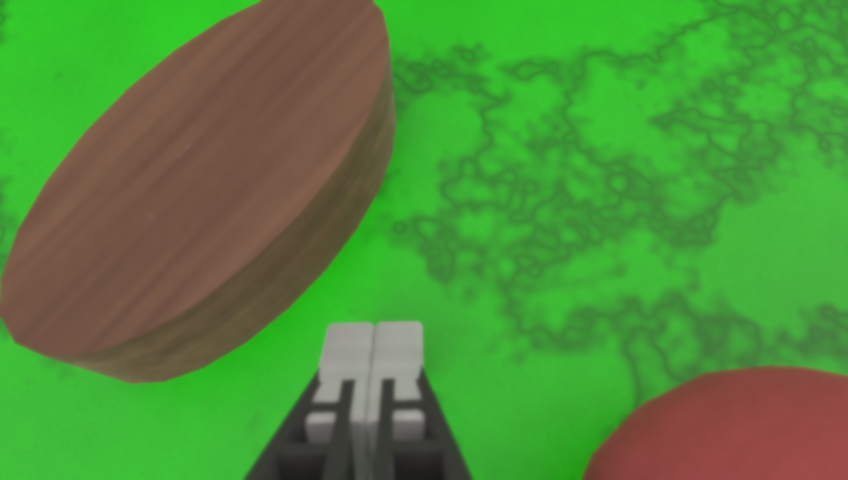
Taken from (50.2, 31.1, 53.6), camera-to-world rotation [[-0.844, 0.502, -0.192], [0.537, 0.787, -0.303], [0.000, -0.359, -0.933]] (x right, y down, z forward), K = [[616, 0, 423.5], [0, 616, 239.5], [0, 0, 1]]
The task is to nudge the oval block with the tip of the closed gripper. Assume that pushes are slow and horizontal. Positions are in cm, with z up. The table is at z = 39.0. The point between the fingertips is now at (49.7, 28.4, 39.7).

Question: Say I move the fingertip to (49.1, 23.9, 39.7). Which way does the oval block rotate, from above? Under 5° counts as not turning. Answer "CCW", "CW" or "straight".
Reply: CCW

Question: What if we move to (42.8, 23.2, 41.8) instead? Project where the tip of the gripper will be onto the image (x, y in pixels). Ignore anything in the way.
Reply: (508, 2)

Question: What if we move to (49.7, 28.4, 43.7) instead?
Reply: (359, 311)

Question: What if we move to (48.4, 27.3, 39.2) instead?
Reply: (403, 290)
